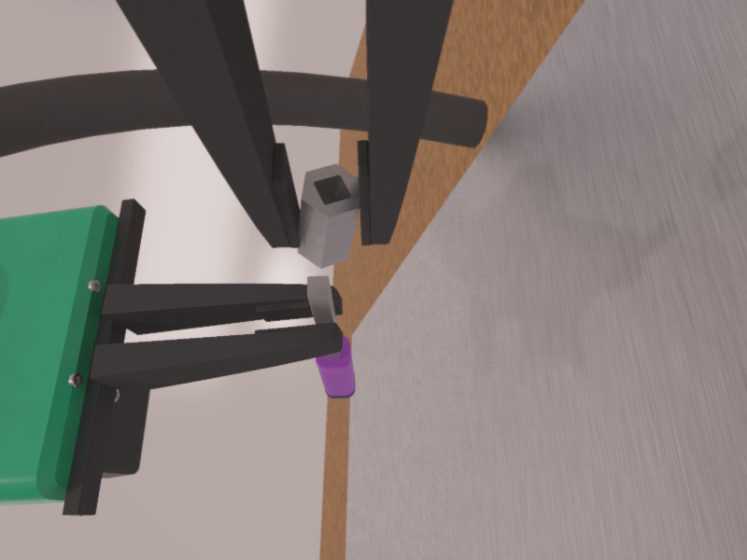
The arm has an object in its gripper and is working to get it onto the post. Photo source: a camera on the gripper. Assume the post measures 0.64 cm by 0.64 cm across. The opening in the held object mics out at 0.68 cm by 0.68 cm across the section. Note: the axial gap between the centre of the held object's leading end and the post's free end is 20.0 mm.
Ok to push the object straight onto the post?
Not yet. Tilt the object's back end 9° to the left, pivoting on its leading end. Twist it 23° clockwise, as seen from its back end. Shift the object 3.9 mm to the left and 1.9 mm nearer to the camera. Then slide it straight on.
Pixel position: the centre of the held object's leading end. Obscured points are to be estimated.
[324, 244]
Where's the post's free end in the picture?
[318, 285]
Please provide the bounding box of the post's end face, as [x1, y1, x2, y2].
[307, 275, 328, 295]
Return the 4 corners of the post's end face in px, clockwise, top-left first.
[307, 276], [328, 275], [328, 295], [307, 295]
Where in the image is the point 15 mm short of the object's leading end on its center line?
[329, 212]
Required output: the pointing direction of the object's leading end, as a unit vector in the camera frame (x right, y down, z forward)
[-0.16, 0.46, 0.87]
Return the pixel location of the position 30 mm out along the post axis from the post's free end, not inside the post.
[306, 234]
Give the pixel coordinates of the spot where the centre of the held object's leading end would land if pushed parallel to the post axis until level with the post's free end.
[329, 277]
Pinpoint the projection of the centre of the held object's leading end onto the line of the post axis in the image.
[310, 253]
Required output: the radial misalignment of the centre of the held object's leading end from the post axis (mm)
4.3
